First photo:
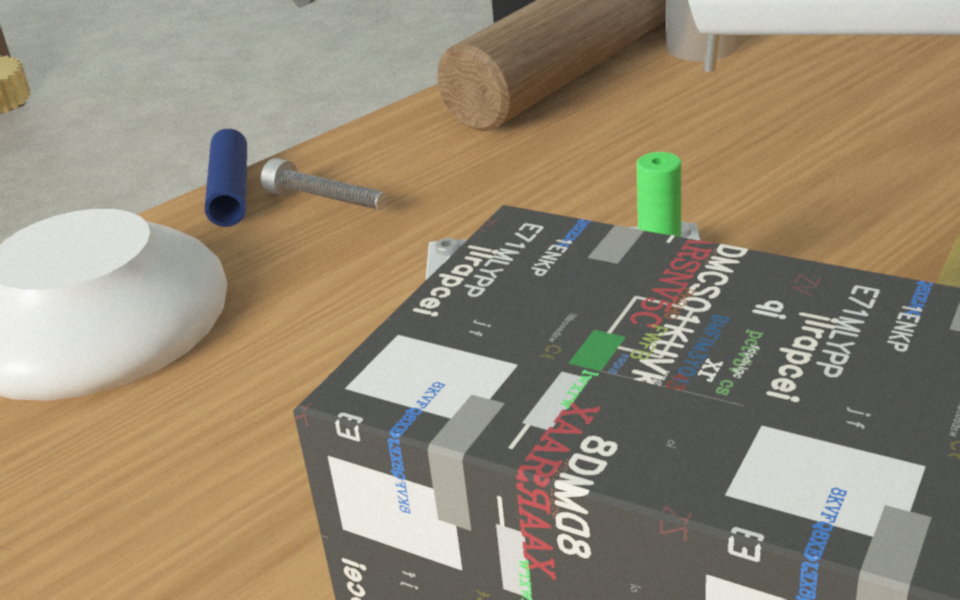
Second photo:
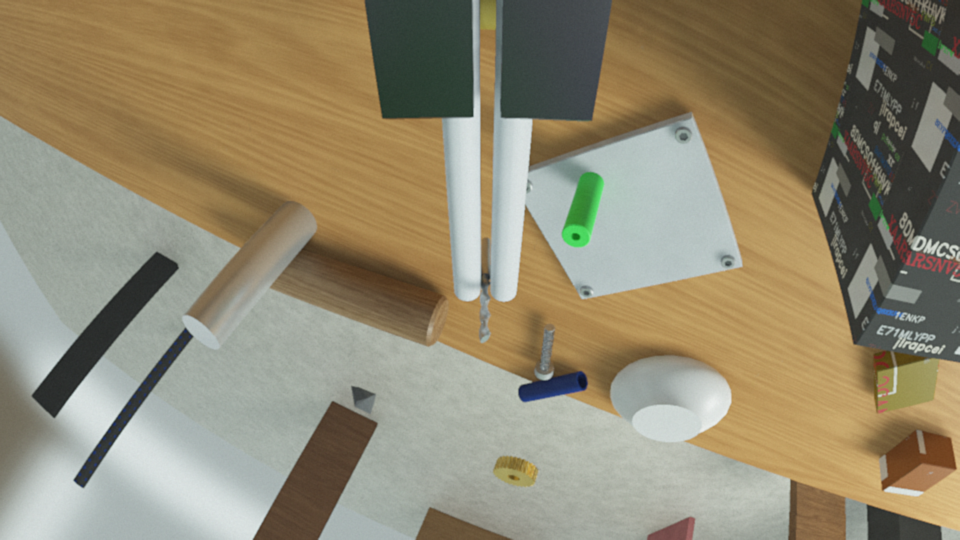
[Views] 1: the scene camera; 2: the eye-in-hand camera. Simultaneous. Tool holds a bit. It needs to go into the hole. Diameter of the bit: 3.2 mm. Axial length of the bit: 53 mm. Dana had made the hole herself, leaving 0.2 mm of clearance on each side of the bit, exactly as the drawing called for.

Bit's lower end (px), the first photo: (709, 68)
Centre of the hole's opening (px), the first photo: (659, 161)
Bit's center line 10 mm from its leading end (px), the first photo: (712, 38)
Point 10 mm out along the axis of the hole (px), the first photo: (658, 122)
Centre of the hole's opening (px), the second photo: (575, 236)
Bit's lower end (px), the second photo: (485, 240)
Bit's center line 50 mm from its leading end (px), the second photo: (484, 332)
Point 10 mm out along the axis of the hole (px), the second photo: (570, 254)
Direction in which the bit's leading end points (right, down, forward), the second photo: [0.02, -0.53, 0.85]
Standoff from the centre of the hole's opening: 12.0 mm
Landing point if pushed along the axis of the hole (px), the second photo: (496, 220)
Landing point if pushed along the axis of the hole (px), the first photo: (708, 112)
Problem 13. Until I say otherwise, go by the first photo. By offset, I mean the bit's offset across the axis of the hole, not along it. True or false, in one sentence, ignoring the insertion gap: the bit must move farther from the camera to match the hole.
False, it must not move farther from the camera.
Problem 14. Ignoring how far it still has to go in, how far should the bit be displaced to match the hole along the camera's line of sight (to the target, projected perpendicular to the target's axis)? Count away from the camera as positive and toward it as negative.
-27.0 mm
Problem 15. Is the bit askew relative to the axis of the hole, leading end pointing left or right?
Left
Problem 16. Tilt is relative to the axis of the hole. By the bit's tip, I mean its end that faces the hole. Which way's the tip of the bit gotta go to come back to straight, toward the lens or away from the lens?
Toward
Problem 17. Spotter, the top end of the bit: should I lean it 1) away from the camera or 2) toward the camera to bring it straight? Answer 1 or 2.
1
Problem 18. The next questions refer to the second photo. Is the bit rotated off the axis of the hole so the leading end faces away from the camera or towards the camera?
Away
